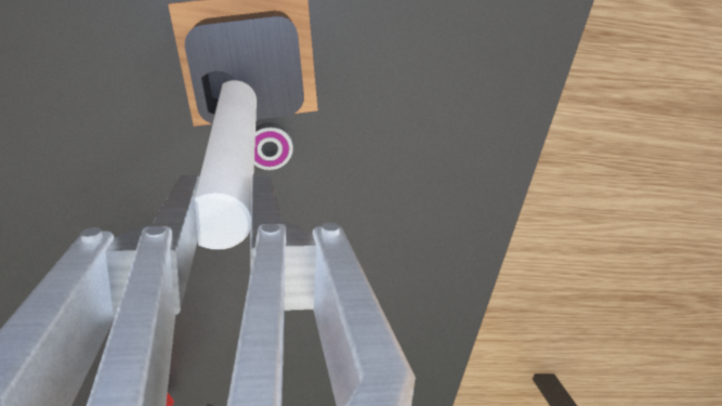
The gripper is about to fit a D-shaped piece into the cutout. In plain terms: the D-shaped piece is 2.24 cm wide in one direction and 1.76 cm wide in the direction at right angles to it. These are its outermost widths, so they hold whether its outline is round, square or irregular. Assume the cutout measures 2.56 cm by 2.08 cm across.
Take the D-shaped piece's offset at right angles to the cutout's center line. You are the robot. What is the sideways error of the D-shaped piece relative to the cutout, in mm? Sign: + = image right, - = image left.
+9.7 mm
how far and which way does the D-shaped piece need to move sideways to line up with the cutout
9.7 mm left
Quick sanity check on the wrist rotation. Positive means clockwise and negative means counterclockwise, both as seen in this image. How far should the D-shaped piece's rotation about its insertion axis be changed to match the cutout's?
-7.7°
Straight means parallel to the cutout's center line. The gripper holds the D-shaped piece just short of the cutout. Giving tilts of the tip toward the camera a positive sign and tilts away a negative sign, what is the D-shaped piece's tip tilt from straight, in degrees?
+5.1°
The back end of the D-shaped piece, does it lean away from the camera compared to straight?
Yes
